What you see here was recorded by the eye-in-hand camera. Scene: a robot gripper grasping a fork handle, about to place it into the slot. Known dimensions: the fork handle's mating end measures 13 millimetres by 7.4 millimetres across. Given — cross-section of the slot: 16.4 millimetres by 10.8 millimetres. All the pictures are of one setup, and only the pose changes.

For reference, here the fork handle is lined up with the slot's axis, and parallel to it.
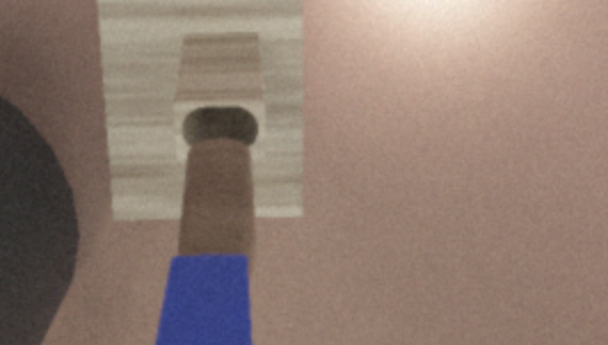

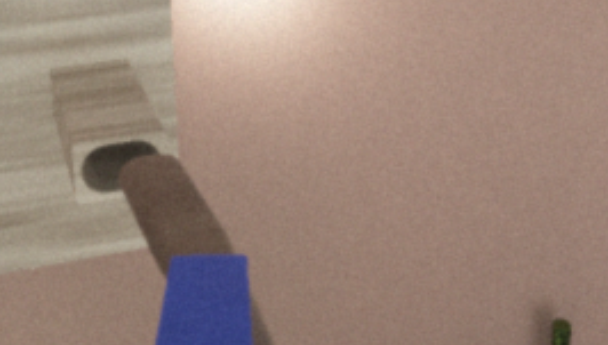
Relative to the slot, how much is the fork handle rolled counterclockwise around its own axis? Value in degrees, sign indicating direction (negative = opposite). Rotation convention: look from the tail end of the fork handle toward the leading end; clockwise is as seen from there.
0

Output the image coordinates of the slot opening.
[121, 166]

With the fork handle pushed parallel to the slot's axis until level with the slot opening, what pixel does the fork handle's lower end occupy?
[144, 161]

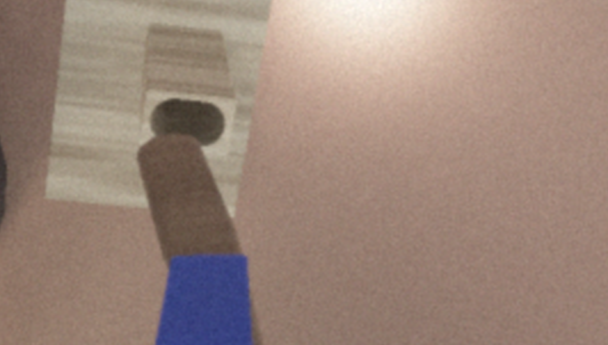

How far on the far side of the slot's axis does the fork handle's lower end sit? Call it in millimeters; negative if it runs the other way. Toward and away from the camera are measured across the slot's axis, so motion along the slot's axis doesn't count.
-1.1

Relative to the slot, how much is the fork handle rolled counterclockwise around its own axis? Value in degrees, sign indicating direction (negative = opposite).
12

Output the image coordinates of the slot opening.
[187, 122]

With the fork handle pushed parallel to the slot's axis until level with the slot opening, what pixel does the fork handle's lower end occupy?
[165, 119]

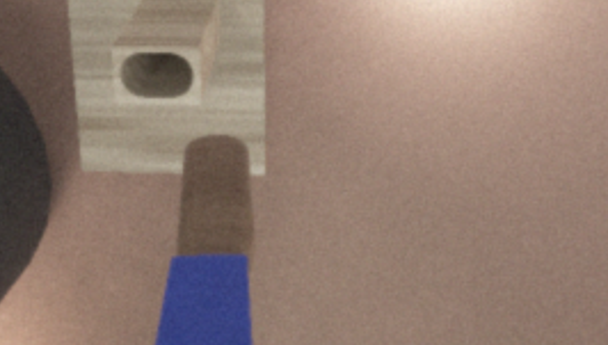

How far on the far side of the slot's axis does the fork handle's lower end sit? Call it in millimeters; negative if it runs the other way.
3.0

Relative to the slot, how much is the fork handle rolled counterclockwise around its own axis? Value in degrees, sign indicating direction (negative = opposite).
0

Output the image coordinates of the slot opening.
[156, 75]

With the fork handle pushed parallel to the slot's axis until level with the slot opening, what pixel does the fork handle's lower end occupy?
[224, 110]

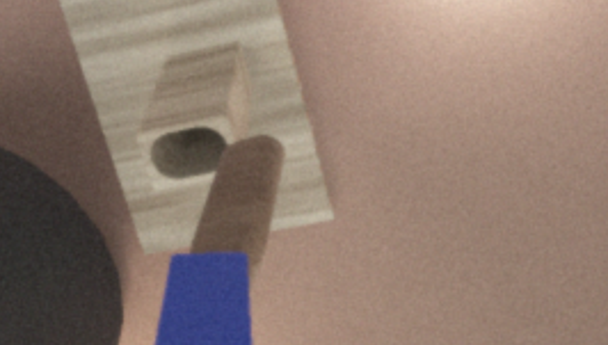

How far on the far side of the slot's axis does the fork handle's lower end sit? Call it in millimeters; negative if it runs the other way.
-4.5

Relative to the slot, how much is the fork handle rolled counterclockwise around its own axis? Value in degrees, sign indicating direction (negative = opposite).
4

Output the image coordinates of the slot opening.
[189, 153]

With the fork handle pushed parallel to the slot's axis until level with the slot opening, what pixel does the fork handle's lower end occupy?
[255, 145]
